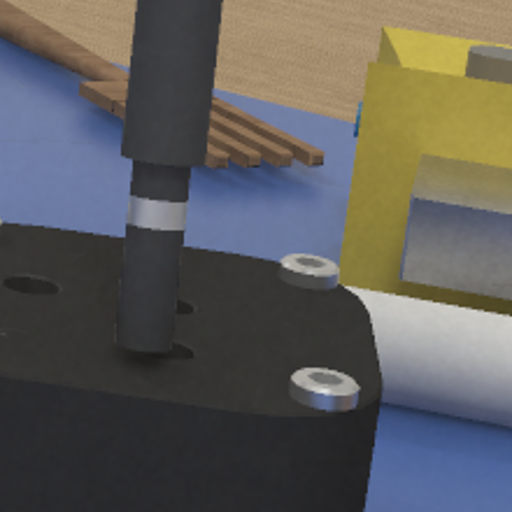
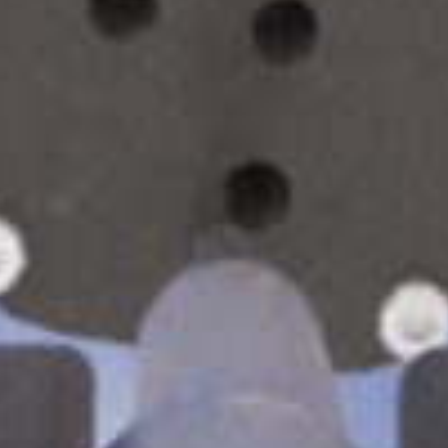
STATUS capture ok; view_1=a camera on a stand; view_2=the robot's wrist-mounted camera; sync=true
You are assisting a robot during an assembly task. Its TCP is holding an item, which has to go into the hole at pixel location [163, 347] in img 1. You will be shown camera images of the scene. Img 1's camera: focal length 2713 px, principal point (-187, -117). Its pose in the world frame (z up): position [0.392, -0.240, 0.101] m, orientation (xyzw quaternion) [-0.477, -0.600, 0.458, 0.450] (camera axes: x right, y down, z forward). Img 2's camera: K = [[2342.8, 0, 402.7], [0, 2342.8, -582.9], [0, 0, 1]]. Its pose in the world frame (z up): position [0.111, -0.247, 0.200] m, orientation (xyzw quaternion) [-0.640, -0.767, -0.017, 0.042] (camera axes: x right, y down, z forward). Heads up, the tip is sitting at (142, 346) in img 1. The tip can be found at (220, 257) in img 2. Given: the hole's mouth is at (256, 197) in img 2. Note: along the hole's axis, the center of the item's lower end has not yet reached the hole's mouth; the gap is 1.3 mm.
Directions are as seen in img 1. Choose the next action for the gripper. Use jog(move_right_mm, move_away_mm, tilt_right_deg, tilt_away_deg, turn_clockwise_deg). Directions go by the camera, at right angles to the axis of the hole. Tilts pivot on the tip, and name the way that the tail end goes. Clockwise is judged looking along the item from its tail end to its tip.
jog(1.8, 4.4, 1, -9, 0)
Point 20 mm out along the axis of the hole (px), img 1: (193, 126)
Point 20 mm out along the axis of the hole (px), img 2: (263, 288)
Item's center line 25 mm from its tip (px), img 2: (226, 324)
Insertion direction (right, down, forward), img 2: [-0.09, 0.03, 1.00]
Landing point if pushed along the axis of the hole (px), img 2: (220, 251)
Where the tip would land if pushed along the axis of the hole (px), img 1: (140, 361)

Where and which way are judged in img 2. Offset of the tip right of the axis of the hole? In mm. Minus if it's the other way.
-3

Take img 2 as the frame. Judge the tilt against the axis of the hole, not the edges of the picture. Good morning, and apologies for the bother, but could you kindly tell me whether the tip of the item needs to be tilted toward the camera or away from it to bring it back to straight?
Toward
